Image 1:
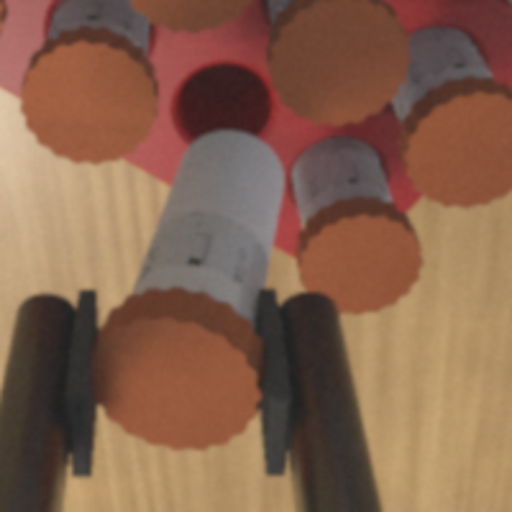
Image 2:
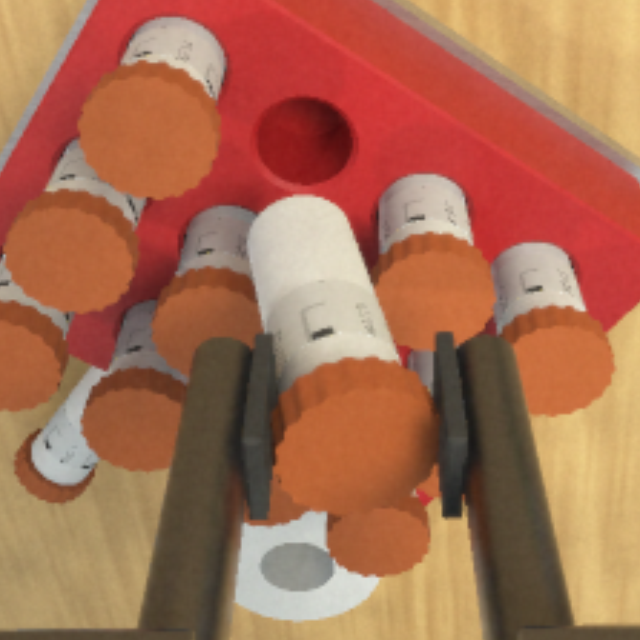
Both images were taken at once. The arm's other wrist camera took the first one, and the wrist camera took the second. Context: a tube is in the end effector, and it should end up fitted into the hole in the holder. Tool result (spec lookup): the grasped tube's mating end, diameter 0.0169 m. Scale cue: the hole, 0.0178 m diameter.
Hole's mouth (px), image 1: (224, 109)
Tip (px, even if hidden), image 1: (232, 174)
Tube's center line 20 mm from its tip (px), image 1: (212, 245)
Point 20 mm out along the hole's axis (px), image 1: (229, 165)
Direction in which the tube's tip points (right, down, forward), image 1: [0.19, -0.53, 0.83]
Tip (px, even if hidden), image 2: (298, 237)
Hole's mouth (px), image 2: (304, 145)
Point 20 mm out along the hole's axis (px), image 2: (299, 200)
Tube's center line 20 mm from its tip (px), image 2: (319, 310)
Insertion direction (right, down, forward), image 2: [-0.01, -0.54, 0.84]
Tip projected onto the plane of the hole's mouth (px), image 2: (305, 158)
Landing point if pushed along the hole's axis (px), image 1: (224, 96)

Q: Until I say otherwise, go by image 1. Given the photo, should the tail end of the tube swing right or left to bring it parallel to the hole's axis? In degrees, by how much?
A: Right, 11 degrees

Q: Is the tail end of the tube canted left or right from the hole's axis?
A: Left

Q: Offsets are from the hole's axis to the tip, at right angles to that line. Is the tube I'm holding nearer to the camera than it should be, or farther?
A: It's nearer than it should be.

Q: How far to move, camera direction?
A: 3 mm away from the camera.

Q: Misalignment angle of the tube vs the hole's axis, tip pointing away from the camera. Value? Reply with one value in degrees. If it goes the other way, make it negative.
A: 1
